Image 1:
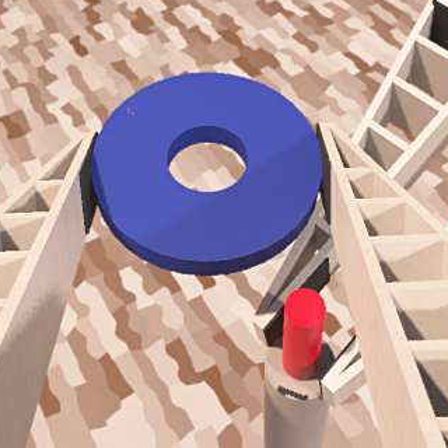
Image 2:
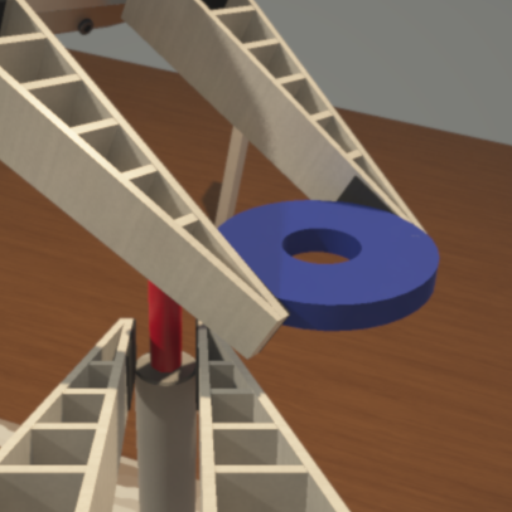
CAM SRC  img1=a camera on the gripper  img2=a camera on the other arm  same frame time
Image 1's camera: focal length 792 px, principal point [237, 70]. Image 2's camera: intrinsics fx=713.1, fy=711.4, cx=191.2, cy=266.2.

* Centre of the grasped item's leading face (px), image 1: [207, 174]
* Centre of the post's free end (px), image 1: [305, 305]
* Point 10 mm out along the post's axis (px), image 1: [307, 280]
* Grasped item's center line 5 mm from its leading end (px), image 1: [207, 160]
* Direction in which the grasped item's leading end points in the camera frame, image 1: [-0.03, 0.67, 0.74]
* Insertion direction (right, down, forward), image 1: [0.02, 0.67, 0.74]
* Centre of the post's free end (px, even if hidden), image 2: [165, 264]
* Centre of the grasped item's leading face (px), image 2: [319, 270]
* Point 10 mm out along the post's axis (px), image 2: [164, 222]
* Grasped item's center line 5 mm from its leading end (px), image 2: [321, 249]
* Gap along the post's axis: 2.5 mm
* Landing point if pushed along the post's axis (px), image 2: [318, 280]
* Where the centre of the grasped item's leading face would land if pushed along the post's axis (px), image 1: [208, 181]
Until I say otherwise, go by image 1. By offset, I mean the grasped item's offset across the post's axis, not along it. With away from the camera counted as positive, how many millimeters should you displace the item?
-28.0 mm
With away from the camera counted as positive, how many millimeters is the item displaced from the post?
28.0 mm
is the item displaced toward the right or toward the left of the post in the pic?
toward the left
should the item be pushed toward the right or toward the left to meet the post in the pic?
toward the right
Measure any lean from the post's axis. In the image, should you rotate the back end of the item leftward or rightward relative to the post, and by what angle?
Leftward, 3°
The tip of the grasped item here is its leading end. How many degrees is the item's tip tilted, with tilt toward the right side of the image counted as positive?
-3°
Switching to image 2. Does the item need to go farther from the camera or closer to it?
Farther from the camera, by 4.6 mm.
